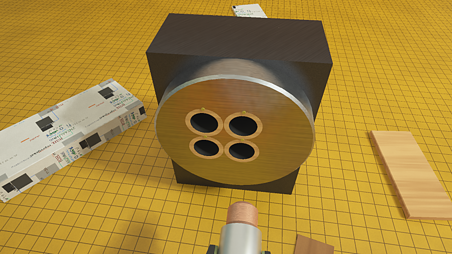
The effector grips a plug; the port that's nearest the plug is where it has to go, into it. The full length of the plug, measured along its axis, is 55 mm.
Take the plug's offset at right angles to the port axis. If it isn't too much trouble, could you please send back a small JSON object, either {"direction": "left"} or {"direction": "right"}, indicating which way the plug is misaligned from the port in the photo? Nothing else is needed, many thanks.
{"direction": "right"}
